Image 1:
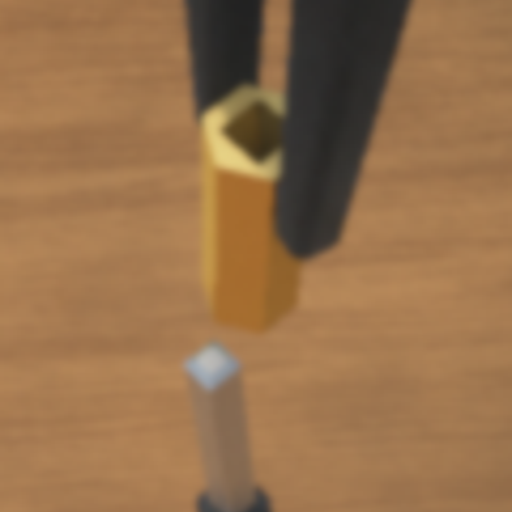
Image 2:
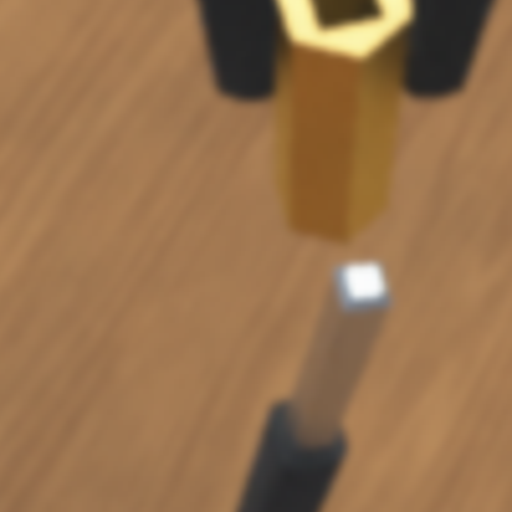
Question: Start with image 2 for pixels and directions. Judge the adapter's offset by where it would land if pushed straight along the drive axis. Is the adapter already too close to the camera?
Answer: Yes

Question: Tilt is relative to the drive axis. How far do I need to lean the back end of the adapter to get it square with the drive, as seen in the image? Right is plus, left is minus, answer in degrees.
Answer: 6°

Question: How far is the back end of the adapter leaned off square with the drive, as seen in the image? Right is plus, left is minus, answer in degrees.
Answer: -6°

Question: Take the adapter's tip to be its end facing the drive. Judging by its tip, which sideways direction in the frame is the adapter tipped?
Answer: Right

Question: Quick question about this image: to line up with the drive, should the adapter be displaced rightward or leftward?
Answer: It should be displaced rightward.

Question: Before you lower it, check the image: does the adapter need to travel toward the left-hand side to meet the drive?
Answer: No

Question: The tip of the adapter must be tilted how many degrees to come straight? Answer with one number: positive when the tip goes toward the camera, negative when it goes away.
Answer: +4°

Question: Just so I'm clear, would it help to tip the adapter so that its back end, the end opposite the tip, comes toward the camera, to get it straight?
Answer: No
